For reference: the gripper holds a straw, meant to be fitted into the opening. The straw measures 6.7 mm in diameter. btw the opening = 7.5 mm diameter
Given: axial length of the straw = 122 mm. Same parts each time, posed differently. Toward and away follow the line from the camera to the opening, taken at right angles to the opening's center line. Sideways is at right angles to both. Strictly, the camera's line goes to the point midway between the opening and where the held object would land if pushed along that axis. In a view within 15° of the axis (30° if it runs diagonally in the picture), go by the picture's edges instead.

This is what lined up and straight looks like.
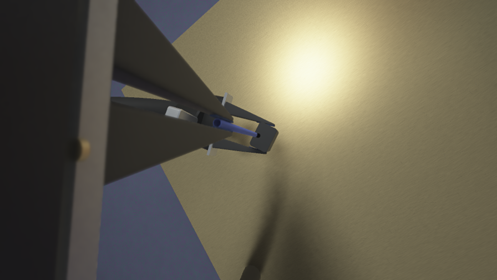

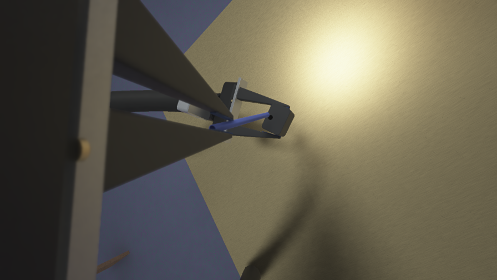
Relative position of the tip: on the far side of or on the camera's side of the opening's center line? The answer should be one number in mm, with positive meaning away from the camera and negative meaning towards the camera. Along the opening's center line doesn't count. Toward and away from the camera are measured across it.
0.9
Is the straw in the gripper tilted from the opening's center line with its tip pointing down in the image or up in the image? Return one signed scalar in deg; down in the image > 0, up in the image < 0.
-14
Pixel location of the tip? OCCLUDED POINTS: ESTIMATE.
(267, 114)
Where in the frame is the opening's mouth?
(270, 117)
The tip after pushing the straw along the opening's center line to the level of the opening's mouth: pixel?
(270, 116)
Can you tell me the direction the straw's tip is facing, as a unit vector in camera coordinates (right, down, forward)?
[0.44, -0.22, 0.87]
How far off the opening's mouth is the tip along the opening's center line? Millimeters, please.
Unclear at this size: roughly 5 to 31 mm. A closer look would help.

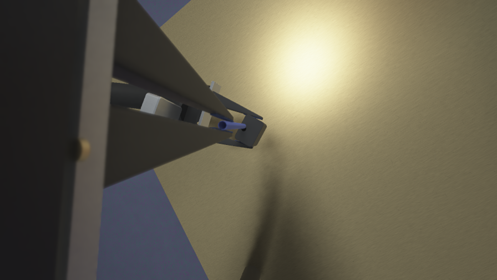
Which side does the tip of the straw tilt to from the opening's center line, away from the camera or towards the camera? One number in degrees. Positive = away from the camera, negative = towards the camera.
9
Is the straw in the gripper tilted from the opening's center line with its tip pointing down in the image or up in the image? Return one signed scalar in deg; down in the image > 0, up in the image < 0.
-2
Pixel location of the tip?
(243, 126)
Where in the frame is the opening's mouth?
(243, 128)
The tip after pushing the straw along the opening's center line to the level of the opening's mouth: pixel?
(244, 126)
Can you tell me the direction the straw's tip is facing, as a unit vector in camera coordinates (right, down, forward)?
[0.10, -0.08, 0.99]
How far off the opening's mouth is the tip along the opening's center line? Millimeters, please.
Unclear at this size: roughly 0 to 18 mm. A closer look would help.

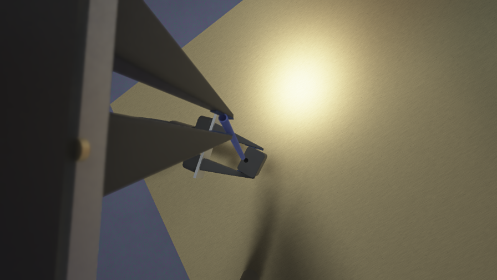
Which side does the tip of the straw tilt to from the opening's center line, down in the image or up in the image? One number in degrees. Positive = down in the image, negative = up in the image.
13
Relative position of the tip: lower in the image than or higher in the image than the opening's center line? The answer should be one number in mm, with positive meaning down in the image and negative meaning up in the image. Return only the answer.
-4.0
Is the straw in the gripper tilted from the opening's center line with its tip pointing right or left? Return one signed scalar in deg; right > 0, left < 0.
-8
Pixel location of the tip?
(242, 157)
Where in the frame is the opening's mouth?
(245, 160)
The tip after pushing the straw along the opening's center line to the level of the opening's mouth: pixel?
(246, 157)
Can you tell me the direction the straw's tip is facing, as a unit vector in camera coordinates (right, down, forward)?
[0.09, 0.34, 0.94]
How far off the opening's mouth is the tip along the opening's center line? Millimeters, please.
Unclear from nearly end-on: roughly 11 to 37 mm. A side view would help.

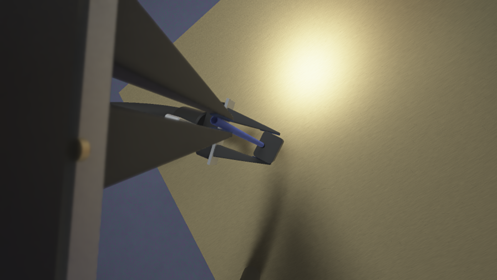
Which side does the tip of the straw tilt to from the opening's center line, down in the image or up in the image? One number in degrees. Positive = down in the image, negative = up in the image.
8
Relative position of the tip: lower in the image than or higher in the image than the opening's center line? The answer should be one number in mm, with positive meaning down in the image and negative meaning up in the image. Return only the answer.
-1.2
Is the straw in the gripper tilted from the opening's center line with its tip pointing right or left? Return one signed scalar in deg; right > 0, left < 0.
6
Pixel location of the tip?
(261, 144)
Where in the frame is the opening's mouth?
(262, 145)
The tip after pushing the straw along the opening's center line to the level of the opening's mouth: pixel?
(262, 144)
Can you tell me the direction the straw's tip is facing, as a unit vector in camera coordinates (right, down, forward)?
[0.36, 0.18, 0.92]
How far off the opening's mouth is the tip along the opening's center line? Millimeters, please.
Unclear from nearly end-on: roughly 0 to 25 mm. A side view would help.

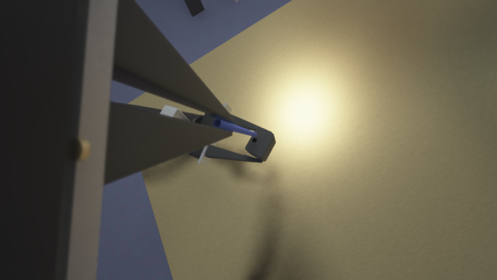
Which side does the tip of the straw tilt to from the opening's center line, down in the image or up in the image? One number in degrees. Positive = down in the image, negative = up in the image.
-15
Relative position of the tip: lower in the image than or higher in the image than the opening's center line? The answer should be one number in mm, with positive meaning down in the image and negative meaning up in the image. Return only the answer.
-4.8
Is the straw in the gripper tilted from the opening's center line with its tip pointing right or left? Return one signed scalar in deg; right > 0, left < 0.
3
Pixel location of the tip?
(254, 134)
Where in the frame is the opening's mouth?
(254, 140)
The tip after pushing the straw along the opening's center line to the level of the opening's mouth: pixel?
(256, 136)
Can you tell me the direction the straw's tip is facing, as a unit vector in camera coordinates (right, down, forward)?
[0.26, 0.04, 0.96]
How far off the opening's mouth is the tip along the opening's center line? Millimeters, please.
Unclear at this size: roughly 1 to 27 mm. A closer look would help.

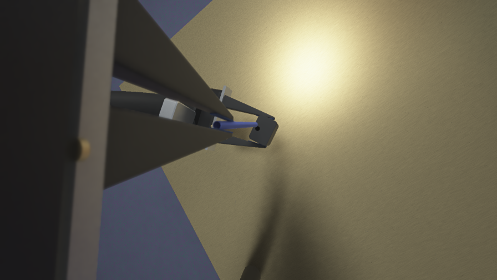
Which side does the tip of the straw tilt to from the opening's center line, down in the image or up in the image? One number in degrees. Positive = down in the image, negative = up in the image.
-8
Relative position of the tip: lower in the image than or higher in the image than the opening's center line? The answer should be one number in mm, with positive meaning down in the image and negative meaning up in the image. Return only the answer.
-4.1
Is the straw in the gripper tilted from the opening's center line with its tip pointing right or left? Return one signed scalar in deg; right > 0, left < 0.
1
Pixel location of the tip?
(255, 124)
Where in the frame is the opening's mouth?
(257, 128)
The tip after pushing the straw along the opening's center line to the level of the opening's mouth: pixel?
(257, 125)
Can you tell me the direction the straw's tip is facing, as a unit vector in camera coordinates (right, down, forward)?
[0.27, -0.10, 0.96]
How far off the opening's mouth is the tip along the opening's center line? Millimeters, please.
Unclear from nearly end-on: roughly 6 to 32 mm. A side view would help.

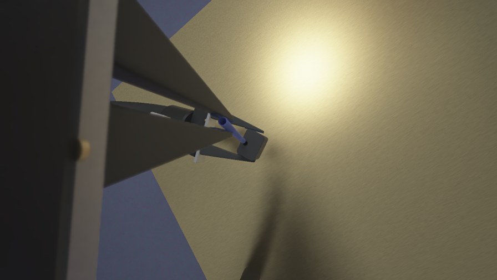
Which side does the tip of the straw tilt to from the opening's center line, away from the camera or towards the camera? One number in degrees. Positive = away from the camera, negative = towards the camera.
9
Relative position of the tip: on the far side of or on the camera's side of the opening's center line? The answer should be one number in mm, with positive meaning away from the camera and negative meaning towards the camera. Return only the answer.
1.4
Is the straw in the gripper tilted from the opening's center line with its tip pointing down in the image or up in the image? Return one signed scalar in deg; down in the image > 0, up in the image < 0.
6
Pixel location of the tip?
(243, 141)
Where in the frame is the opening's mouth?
(245, 143)
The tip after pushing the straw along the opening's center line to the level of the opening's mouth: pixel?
(244, 141)
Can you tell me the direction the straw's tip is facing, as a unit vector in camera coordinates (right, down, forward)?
[0.09, 0.12, 0.99]
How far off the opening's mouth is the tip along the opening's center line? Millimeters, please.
Unclear at this size: roughly 0 to 23 mm. A closer look would help.
